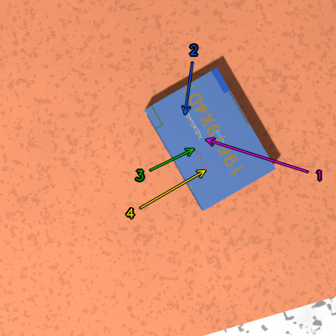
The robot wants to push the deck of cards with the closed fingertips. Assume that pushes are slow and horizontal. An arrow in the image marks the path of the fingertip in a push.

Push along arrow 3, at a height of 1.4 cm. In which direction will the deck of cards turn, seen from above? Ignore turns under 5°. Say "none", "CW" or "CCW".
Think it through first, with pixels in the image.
The push goes from (150, 170) to (193, 149).
In the image, it goes mostly right.
The center of mass is at (208, 139).
The push's line passes through the center of mass.
Pushing right, through the center of mass, slides it with almost no turn.
Answer: none
